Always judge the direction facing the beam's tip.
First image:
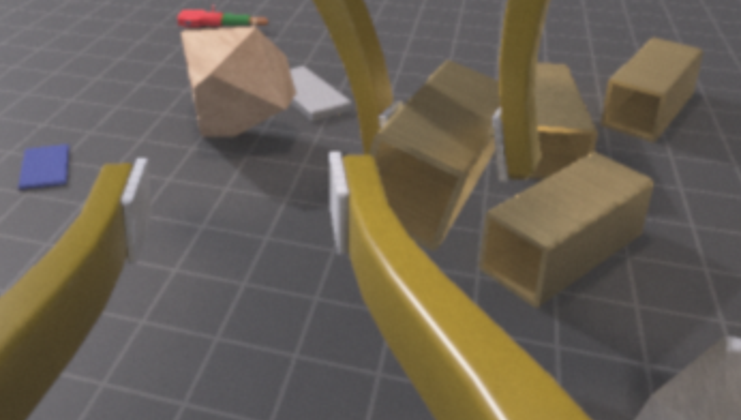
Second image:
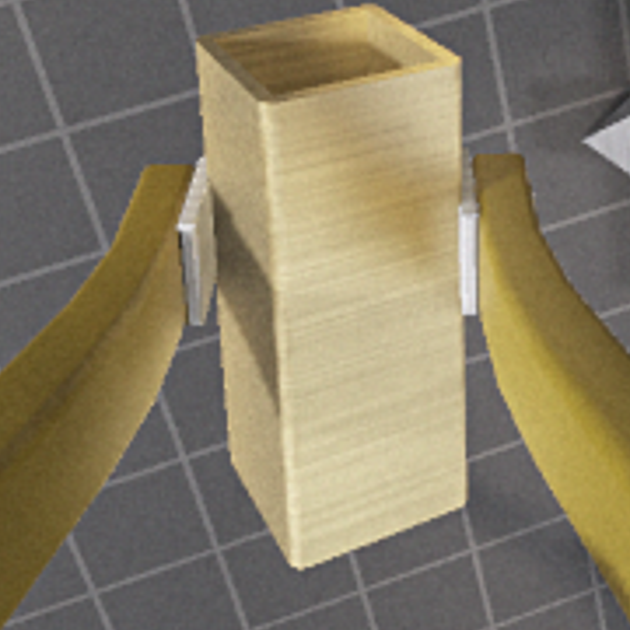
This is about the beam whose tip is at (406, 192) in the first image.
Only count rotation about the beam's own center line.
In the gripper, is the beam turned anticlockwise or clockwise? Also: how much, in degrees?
clockwise, 26.0°

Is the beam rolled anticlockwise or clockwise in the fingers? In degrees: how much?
clockwise, 26.0°
